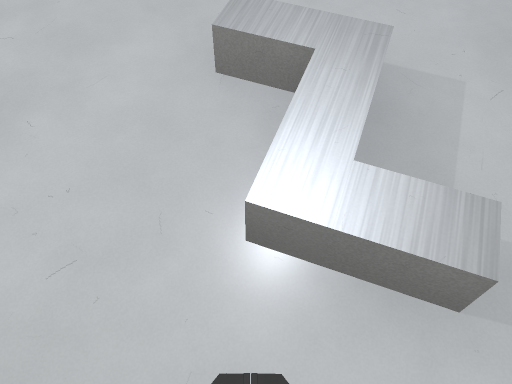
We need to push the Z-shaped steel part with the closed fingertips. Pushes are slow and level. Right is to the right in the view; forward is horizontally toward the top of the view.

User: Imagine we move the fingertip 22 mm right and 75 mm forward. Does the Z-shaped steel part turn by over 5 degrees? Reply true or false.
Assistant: false
